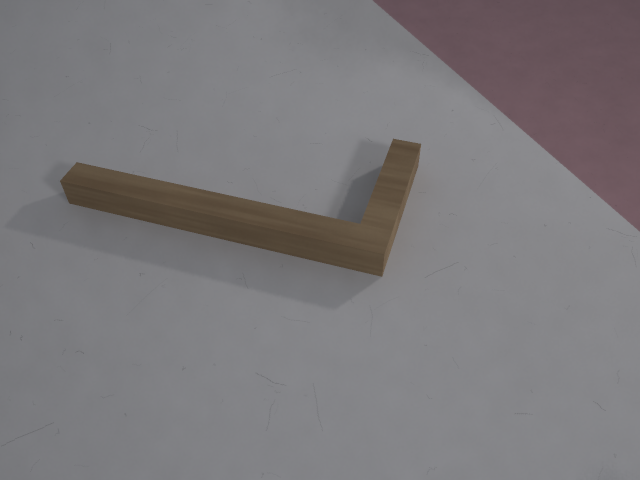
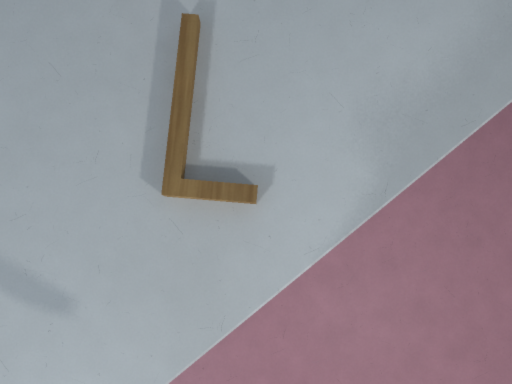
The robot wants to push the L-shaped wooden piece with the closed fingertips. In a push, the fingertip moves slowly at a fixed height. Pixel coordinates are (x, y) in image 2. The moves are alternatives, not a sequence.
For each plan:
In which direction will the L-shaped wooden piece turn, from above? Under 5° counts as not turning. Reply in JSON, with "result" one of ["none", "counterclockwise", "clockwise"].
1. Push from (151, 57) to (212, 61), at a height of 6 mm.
{"result": "clockwise"}
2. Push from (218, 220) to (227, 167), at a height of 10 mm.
{"result": "counterclockwise"}
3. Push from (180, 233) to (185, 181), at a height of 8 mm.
{"result": "none"}
